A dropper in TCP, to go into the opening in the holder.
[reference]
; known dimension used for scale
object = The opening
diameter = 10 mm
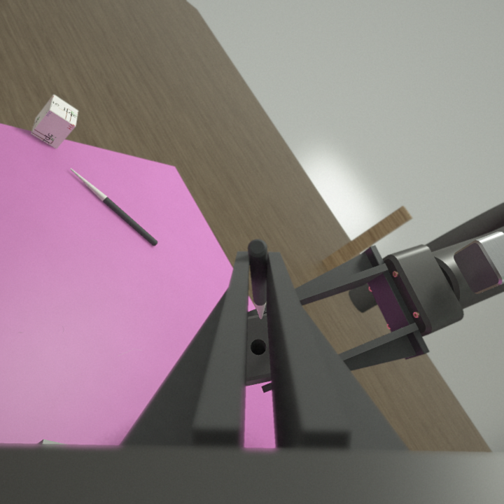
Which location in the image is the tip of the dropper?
(261, 318)
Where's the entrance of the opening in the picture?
(258, 347)
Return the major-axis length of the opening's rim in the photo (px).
16 px
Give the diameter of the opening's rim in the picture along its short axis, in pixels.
16 px
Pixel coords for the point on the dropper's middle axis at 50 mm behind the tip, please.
(259, 294)
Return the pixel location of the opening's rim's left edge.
(250, 347)
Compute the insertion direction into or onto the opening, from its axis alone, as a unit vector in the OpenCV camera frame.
[-0.01, 0.36, 0.93]
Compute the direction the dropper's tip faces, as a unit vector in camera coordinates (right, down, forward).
[0.03, 0.36, 0.93]
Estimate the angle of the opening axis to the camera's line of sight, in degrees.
9 degrees
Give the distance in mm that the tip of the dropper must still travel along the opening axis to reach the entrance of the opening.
Can't tell exactly when looking along the axis: roughly 11 to 40 mm. A side view would help.
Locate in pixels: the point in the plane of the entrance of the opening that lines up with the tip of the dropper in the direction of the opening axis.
(259, 327)
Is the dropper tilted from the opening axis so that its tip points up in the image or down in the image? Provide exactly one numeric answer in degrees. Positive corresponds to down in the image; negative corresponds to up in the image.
0
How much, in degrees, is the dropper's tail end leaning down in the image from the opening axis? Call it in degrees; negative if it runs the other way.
0
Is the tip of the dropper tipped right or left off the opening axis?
right
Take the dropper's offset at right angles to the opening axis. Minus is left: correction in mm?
-1.0 mm
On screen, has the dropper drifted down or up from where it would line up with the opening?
Up
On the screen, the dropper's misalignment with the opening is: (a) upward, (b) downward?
(a) upward
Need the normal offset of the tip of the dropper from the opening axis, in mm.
12.5 mm
